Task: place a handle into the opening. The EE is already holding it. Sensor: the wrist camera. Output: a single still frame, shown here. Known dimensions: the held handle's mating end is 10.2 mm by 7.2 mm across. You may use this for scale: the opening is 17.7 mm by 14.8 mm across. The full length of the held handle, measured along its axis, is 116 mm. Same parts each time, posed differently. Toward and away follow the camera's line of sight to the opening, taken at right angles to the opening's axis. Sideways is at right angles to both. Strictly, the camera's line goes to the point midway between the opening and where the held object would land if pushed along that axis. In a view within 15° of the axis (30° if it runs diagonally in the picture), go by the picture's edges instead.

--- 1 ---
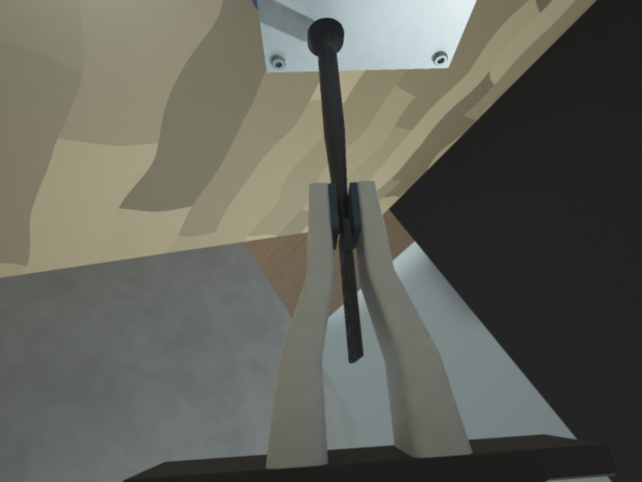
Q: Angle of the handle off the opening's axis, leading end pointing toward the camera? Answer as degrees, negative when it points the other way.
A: 0
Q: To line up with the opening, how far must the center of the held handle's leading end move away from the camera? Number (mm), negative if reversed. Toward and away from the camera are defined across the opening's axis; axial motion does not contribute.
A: 0.0
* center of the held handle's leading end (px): [326, 52]
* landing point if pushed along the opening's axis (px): [325, 38]

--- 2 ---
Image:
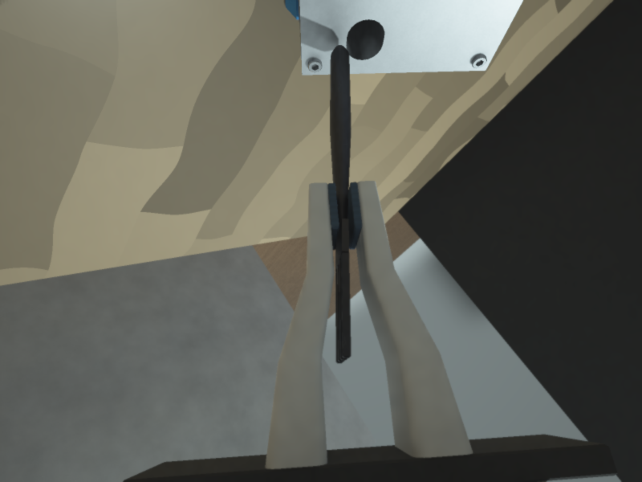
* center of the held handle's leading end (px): [339, 51]
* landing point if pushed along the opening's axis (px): [338, 45]

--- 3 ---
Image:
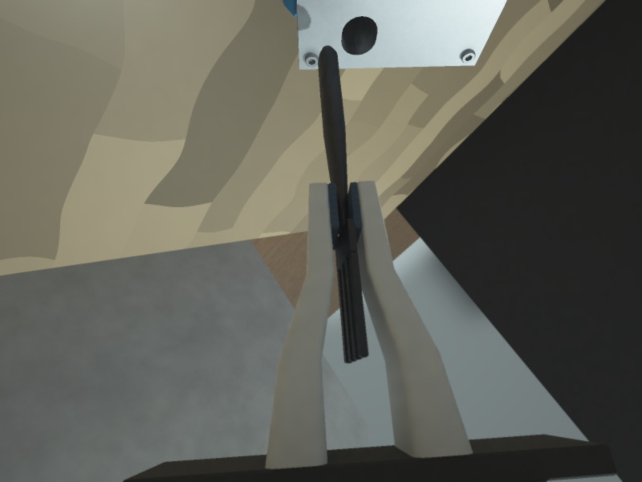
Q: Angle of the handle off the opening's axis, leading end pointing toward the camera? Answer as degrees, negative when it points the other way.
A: 0
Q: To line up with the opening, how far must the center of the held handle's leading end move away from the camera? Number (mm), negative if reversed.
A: 5.4
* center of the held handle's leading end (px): [326, 52]
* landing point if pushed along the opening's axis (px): [324, 31]

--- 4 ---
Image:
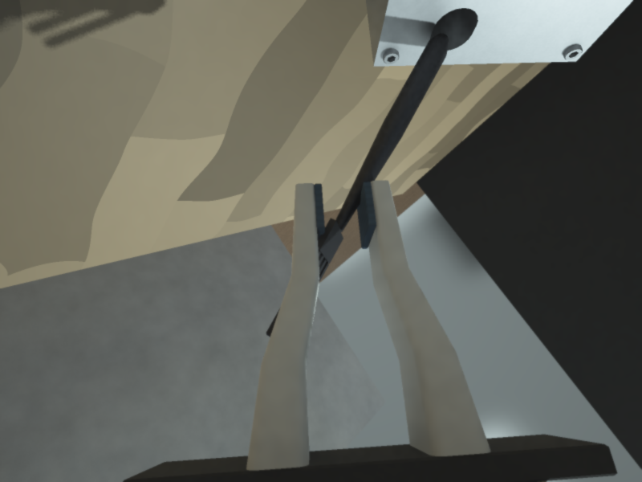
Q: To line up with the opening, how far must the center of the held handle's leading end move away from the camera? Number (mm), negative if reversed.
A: -0.9
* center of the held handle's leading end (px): [442, 40]
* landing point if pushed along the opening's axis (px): [441, 37]

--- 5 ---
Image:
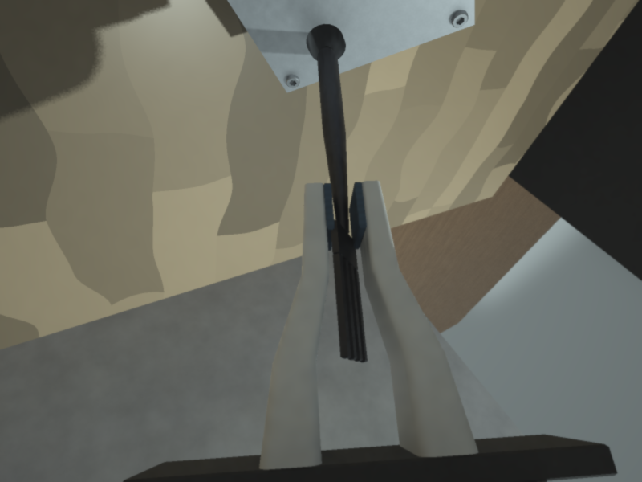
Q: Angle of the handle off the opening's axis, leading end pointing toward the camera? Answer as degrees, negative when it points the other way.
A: 0
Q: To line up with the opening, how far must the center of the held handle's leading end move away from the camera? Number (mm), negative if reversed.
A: -0.1
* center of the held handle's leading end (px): [327, 52]
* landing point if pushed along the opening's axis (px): [326, 44]

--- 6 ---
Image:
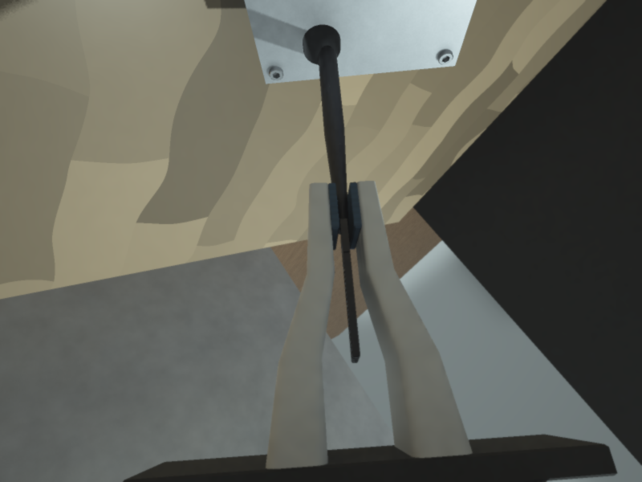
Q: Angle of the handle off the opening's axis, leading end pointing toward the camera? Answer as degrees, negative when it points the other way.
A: 0
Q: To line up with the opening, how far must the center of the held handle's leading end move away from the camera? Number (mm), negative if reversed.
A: -2.1
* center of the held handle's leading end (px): [326, 52]
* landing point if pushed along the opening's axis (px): [326, 50]

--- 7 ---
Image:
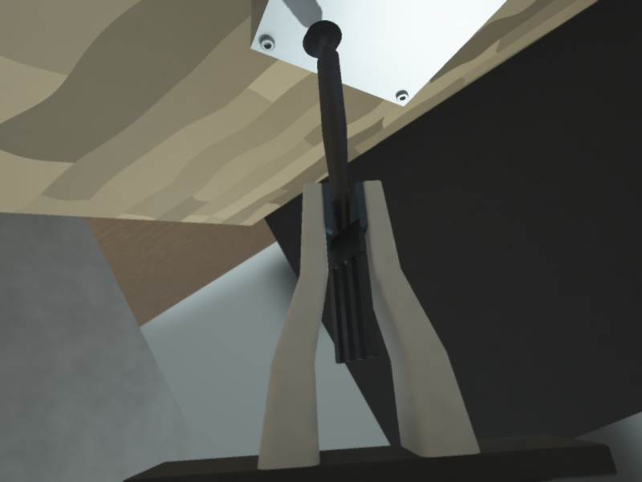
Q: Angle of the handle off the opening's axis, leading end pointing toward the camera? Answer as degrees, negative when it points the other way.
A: 0
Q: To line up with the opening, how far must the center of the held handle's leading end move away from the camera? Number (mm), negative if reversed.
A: 2.1
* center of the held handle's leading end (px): [327, 52]
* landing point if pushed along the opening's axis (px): [325, 35]

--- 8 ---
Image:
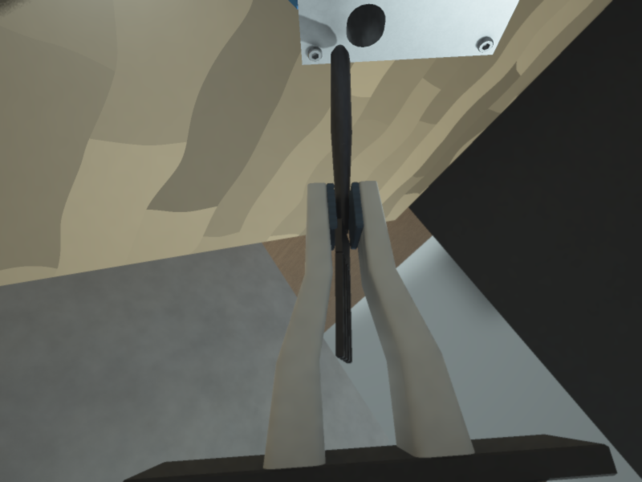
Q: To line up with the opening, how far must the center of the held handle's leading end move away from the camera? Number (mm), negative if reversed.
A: -4.3
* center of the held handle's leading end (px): [340, 51]
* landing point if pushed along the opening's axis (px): [339, 42]
